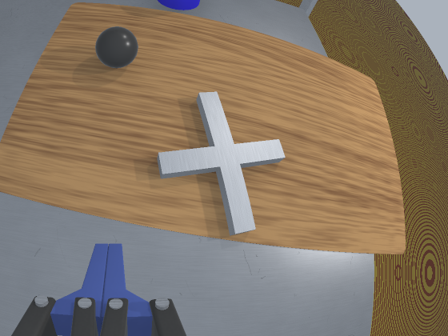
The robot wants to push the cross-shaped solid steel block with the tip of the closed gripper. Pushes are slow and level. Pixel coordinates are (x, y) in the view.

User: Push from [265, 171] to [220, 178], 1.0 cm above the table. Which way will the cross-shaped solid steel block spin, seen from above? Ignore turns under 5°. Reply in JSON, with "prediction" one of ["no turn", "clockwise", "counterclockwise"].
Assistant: {"prediction": "clockwise"}
